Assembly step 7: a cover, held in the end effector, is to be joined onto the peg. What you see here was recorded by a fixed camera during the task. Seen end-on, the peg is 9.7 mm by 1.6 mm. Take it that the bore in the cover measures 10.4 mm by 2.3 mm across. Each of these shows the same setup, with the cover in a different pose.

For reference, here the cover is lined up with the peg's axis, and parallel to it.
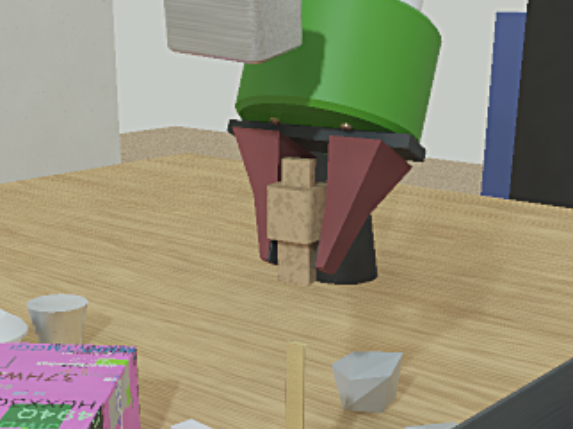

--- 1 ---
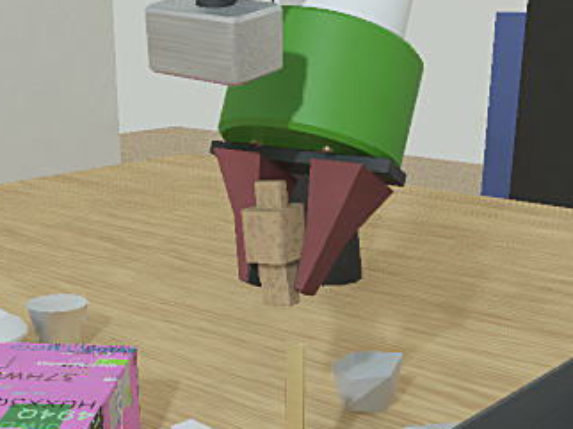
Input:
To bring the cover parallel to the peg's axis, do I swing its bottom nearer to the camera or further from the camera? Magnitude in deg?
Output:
Further, 3.2°

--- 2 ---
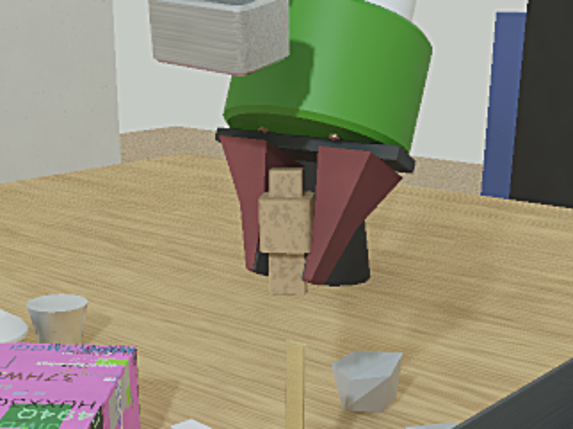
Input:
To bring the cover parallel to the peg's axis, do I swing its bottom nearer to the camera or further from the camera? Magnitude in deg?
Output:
Further, 1.1°

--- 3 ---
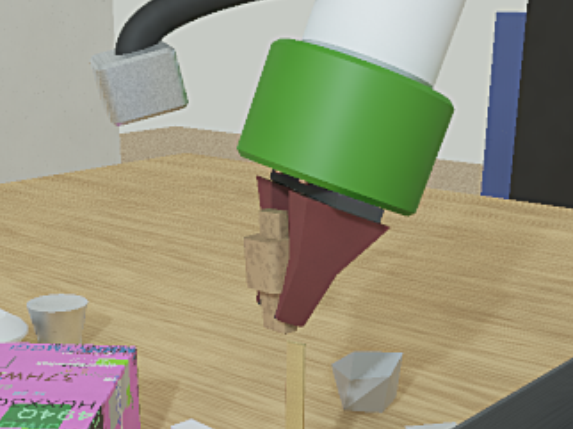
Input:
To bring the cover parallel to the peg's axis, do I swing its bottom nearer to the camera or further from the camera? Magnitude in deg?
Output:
Further, 1.4°

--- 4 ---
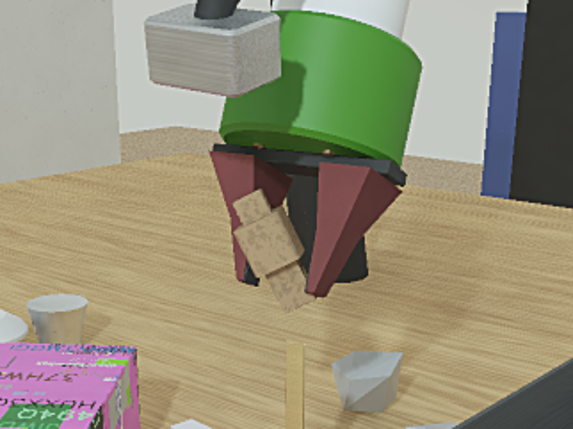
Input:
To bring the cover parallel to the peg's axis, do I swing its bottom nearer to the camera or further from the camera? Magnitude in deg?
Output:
Further, 6.7°

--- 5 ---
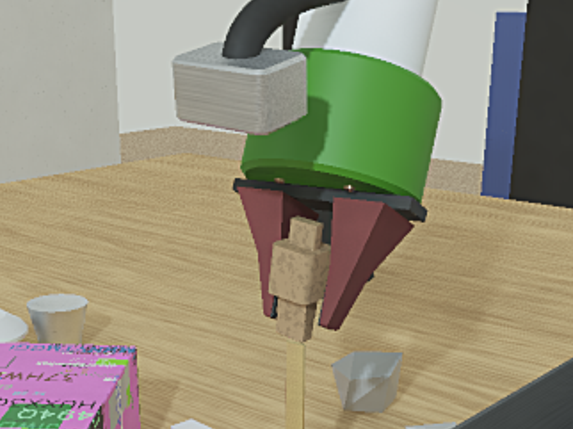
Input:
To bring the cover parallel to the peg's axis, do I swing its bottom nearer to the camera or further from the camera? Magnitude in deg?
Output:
Nearer, 2.9°

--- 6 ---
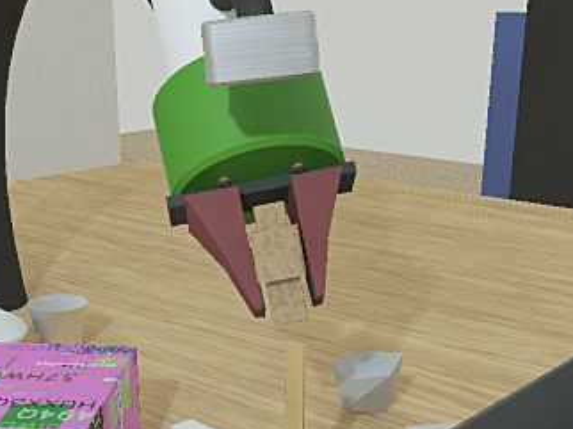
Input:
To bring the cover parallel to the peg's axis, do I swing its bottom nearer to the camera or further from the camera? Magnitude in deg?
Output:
Further, 11.5°

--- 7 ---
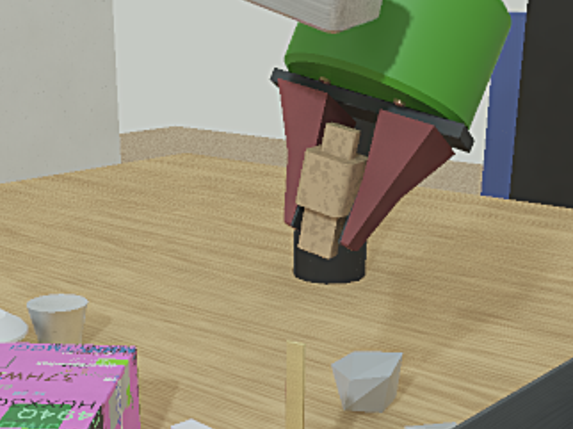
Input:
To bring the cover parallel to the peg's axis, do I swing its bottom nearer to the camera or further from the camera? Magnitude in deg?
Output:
Nearer, 5.3°
